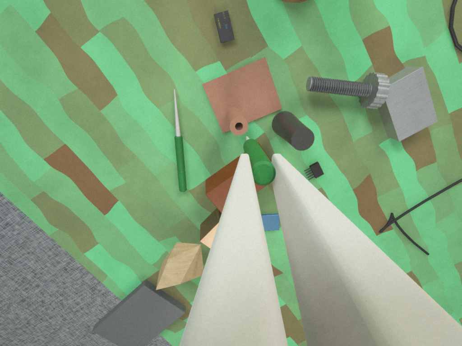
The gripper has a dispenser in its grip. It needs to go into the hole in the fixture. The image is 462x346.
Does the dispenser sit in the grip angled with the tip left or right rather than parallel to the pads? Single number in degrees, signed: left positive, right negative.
-0.2

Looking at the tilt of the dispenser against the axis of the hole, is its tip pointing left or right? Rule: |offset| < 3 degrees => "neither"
right

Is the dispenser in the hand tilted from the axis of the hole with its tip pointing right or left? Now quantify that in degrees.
4.8 degrees right

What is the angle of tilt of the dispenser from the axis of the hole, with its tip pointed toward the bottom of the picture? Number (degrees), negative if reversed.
8.4

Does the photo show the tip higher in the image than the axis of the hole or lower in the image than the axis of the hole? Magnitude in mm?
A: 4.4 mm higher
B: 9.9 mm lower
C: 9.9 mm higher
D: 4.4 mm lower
A

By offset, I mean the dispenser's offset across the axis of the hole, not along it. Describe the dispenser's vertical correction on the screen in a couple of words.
Move it down
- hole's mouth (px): (239, 126)
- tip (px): (246, 136)
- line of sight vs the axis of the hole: 14.1 degrees
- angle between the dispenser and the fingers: 12.4 degrees
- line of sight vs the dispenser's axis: 6.9 degrees
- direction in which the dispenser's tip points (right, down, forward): [0.00, -0.23, 0.97]

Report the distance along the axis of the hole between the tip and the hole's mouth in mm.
Unclear when looking along the axis: probably 49 to 79 mm. A side view would help.
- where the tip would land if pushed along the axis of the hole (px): (239, 121)
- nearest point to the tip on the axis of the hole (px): (246, 142)
